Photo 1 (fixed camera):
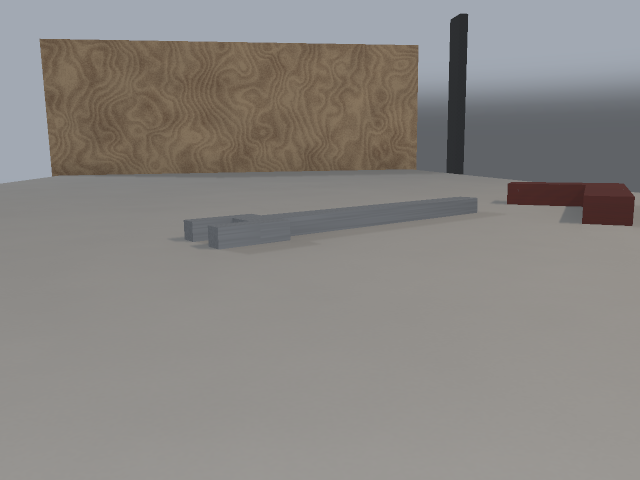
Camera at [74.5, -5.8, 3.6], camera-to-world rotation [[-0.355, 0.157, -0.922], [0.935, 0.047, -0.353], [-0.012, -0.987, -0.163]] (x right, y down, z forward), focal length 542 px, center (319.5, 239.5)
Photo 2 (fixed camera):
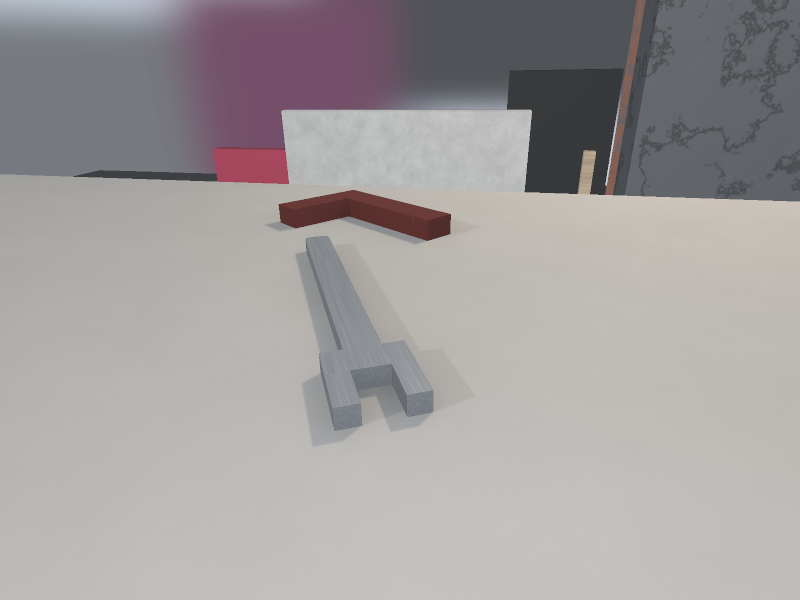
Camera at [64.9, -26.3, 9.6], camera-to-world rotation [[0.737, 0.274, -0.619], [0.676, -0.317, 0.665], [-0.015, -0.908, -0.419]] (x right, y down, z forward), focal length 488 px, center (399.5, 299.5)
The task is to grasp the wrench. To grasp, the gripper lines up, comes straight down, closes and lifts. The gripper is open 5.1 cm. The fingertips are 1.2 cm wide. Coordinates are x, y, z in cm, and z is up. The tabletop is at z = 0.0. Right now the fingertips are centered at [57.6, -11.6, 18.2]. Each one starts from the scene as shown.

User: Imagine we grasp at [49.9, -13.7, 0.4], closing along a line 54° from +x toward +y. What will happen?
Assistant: It's held firmly, and lifts cleanly.

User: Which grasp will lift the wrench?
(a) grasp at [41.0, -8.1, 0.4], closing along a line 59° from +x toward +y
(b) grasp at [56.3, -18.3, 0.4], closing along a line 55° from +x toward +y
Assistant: (b)

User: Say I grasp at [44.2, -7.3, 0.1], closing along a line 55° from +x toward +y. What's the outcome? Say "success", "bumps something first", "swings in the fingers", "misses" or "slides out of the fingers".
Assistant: bumps something first

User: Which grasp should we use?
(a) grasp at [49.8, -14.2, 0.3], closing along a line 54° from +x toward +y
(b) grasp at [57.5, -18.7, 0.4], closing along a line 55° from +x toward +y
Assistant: (a)

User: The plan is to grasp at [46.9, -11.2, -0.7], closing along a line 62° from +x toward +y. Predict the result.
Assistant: A finger hits the table on the way in.
